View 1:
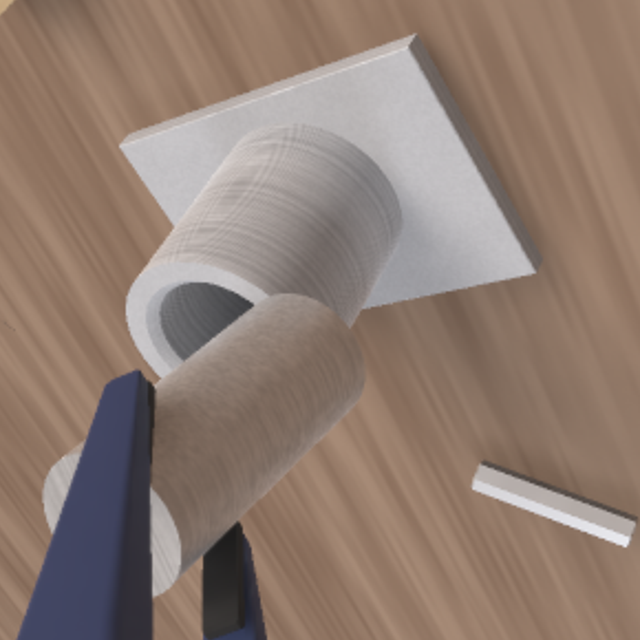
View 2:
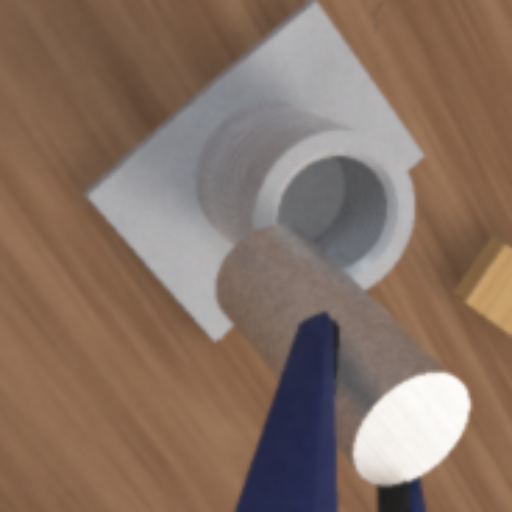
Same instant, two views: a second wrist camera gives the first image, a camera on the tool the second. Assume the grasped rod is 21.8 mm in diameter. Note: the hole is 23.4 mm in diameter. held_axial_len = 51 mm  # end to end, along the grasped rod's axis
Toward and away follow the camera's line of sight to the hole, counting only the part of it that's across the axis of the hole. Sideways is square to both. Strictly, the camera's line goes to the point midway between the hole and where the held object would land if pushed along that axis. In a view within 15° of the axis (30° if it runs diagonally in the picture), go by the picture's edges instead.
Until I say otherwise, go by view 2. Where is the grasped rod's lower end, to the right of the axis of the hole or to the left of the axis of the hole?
left
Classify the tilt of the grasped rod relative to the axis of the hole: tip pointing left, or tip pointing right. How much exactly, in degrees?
left, 7 degrees
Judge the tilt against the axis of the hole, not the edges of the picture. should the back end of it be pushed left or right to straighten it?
left
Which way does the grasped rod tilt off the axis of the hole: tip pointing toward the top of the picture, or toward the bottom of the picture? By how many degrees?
up, 14 degrees
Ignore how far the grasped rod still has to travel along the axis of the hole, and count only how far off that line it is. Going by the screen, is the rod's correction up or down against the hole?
The correction is up on the screen.
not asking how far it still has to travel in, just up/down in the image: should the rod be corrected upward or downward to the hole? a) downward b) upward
b
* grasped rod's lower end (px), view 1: [302, 358]
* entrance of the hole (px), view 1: [218, 344]
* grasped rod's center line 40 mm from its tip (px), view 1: [157, 485]
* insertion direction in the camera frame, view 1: [0.44, -0.67, 0.60]
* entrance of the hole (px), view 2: [336, 216]
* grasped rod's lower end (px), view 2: [267, 275]
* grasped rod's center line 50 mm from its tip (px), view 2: [409, 427]
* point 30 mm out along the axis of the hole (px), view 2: [404, 257]
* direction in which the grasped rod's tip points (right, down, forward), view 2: [-0.52, -0.52, 0.68]
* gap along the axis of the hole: 4.5 mm
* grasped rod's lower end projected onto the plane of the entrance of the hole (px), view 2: [259, 269]
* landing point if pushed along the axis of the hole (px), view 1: [313, 339]
